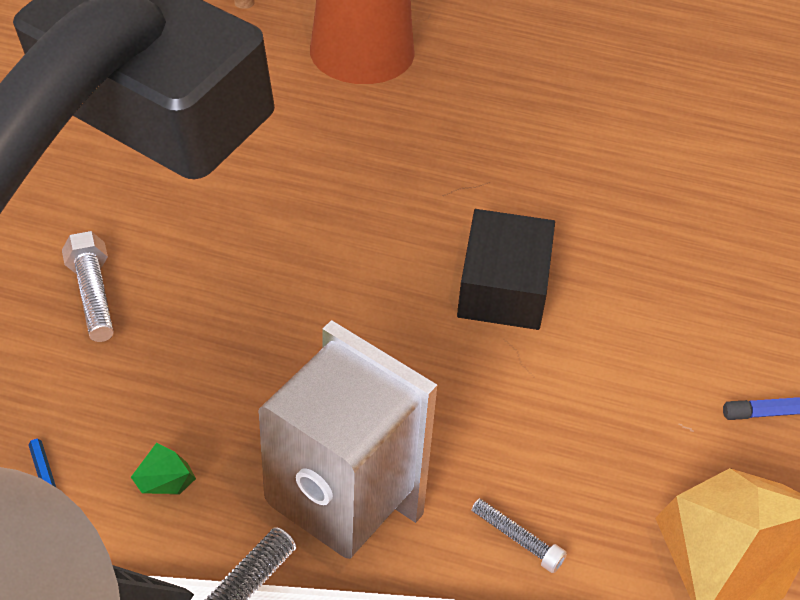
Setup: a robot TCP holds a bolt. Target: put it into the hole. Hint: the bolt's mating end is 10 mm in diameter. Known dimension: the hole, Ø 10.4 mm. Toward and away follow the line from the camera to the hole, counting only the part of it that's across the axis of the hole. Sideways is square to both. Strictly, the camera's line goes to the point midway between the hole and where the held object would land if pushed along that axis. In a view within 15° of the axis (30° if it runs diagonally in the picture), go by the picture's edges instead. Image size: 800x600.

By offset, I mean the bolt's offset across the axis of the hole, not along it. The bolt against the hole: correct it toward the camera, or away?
away
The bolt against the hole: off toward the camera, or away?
toward the camera
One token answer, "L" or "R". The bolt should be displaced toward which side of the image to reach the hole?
L
